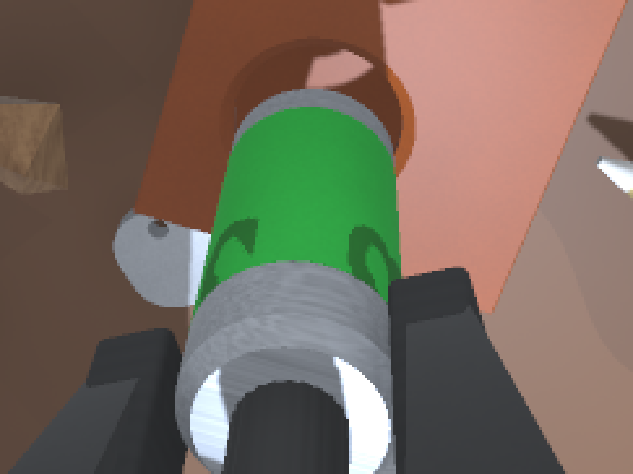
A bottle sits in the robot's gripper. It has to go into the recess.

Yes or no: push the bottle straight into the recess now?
Yes. It's lined up and straight, so push it straight in.
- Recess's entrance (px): [317, 127]
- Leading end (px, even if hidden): [313, 153]
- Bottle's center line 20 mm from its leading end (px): [305, 247]
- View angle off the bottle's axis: 34°
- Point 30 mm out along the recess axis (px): [305, 265]

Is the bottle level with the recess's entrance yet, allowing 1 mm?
No
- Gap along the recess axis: 7 mm
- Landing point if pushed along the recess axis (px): [315, 127]
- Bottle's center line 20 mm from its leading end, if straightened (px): [304, 246]
